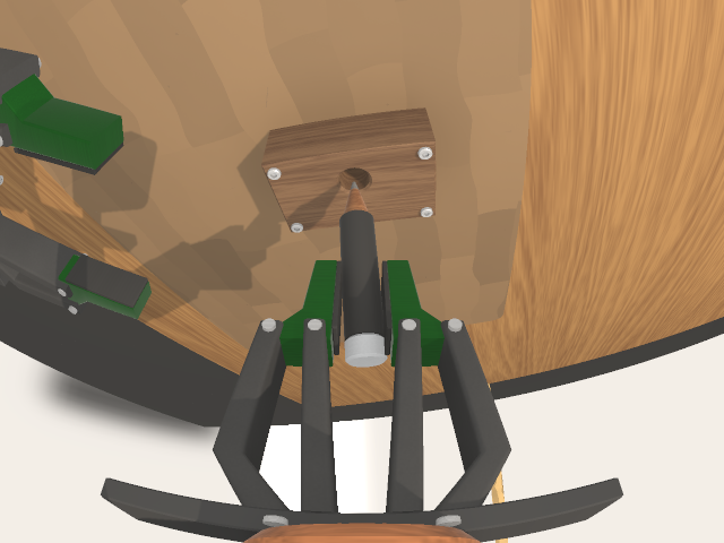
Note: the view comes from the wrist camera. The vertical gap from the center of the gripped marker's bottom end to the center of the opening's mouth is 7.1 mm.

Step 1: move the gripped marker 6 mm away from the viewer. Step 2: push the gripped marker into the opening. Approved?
No. Swing the gripped marker's tail end 3° toward the viewer, pivoting on its leading end. Then make that move, and slide it straight in.
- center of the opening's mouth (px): (354, 181)
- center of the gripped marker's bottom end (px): (354, 182)
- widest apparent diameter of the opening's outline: 31 px
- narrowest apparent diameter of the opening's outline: 23 px
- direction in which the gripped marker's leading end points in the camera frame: [-0.06, -0.86, 0.51]
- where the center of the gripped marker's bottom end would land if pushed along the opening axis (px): (353, 173)
